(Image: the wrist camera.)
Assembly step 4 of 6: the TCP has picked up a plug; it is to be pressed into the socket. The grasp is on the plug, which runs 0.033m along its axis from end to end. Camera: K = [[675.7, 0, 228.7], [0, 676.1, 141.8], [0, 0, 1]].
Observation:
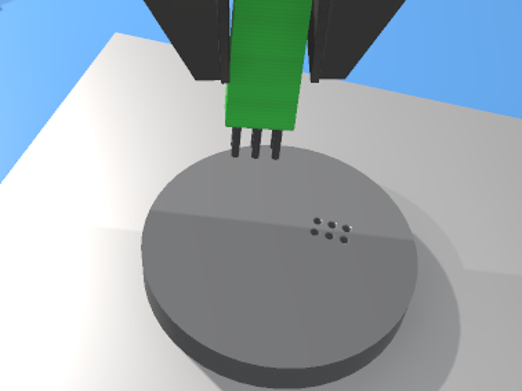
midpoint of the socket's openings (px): (331, 230)
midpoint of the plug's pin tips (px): (254, 151)
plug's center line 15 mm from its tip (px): (263, 72)
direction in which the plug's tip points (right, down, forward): [-0.08, 0.87, 0.49]
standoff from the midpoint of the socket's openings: 0.0415 m
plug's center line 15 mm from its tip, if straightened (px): (260, 84)
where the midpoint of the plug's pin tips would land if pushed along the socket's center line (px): (242, 287)

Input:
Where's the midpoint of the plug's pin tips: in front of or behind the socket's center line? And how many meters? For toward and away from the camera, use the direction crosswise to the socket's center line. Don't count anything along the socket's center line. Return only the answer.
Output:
0.0201 m in front

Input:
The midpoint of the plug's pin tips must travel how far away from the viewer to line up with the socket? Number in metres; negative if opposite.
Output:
0.0201

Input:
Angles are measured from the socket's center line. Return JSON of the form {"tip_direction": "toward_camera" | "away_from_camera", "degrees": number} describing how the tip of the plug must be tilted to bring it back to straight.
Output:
{"tip_direction": "away_from_camera", "degrees": 14.7}

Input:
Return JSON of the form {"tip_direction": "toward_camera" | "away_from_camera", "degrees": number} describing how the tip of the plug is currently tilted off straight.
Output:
{"tip_direction": "toward_camera", "degrees": 14.7}

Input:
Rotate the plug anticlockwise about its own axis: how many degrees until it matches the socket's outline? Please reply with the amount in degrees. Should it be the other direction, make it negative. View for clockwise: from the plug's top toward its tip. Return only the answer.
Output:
-16.8

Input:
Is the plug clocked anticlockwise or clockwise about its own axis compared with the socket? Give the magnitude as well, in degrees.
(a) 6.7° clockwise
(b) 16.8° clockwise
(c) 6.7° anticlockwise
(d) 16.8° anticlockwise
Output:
d
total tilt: 14.7°
